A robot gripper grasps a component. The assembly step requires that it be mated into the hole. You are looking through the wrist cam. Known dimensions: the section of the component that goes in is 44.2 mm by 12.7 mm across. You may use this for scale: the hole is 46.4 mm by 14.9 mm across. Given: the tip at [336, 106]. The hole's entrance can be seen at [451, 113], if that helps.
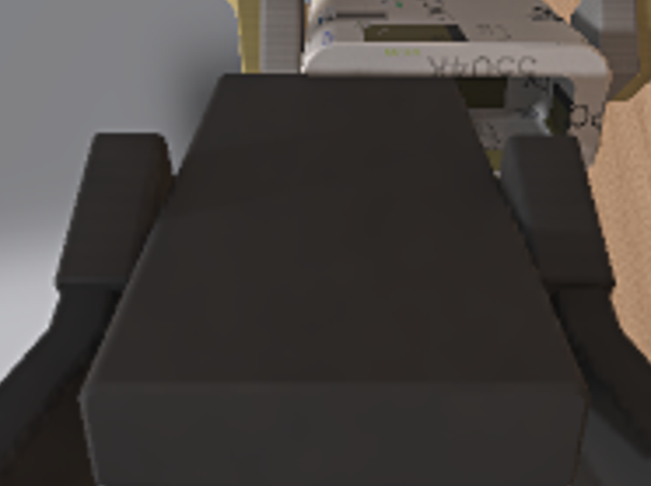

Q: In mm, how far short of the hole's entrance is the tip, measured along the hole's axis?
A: 2.0 mm
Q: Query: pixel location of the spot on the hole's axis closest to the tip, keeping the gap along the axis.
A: [452, 116]
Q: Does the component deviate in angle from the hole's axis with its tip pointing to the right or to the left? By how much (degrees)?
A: 0 degrees
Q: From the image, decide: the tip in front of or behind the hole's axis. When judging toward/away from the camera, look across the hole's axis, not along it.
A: In front
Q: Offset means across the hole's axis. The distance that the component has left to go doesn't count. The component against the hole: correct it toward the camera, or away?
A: away
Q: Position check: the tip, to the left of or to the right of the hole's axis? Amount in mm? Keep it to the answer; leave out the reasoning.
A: Left, 21.1 mm
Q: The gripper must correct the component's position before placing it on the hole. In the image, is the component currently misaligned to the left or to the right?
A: To the left
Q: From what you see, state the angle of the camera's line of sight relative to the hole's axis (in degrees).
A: 20 degrees
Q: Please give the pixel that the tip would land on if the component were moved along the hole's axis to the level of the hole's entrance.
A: [336, 103]
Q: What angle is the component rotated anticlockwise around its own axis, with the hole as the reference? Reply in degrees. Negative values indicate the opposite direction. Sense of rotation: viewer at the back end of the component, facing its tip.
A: 0
